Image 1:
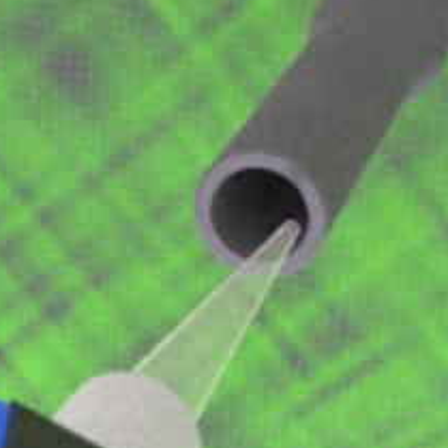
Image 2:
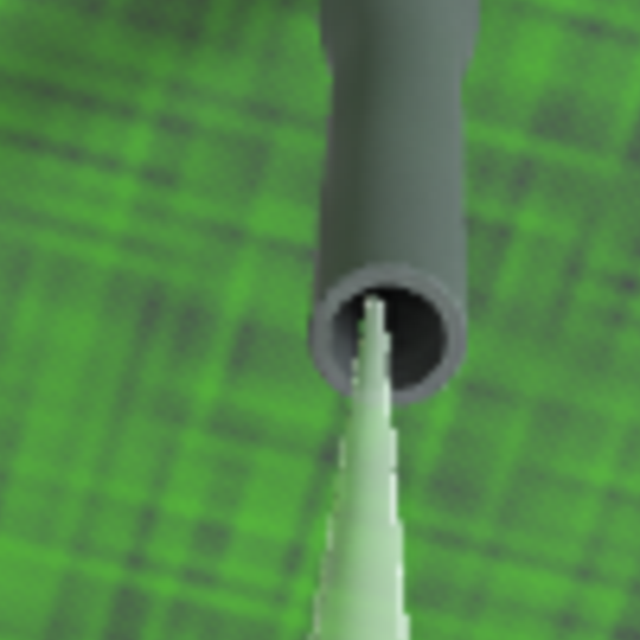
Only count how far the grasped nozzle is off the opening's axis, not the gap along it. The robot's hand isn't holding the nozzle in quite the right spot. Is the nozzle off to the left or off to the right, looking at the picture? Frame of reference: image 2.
It's off to the left.

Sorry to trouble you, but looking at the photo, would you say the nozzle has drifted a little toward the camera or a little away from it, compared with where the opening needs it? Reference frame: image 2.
toward

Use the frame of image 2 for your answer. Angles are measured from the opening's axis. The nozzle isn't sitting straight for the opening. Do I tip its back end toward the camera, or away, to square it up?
Toward
